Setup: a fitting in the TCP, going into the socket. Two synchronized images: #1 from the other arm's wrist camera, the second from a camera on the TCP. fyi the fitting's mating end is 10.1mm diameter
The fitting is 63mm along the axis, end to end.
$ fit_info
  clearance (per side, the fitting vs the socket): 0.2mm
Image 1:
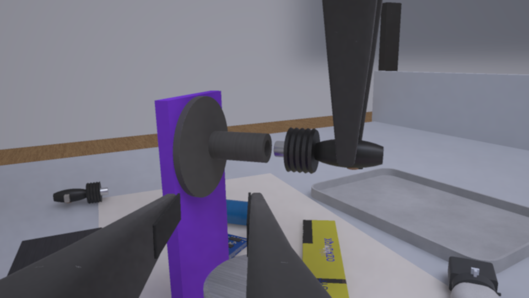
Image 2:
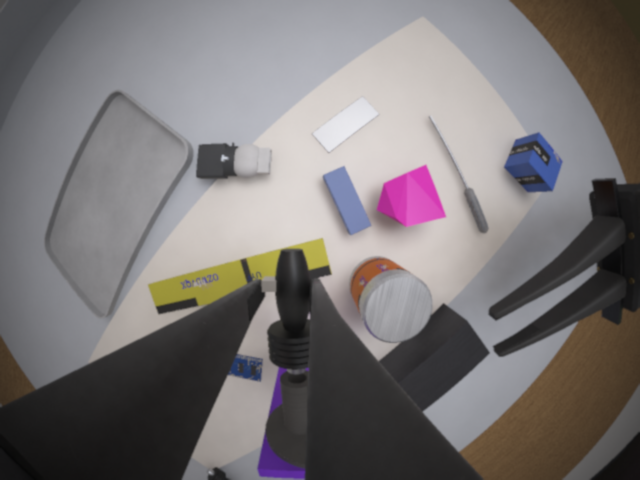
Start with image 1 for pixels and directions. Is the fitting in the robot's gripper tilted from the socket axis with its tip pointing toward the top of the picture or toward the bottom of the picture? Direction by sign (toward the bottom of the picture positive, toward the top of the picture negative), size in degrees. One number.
0.0
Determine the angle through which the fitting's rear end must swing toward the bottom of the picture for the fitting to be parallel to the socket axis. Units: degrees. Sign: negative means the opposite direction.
0.0
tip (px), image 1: [276, 148]
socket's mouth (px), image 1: [267, 148]
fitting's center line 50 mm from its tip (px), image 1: [358, 154]
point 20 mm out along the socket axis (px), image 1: [298, 150]
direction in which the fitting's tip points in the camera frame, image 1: [-0.94, -0.06, 0.33]
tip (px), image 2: [296, 369]
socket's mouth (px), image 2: [297, 378]
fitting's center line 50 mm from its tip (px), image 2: [292, 278]
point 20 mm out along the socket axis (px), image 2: [295, 346]
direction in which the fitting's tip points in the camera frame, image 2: [0.01, 0.99, 0.14]
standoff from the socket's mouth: 6 mm
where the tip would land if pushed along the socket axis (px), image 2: [297, 378]
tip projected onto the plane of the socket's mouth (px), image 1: [267, 148]
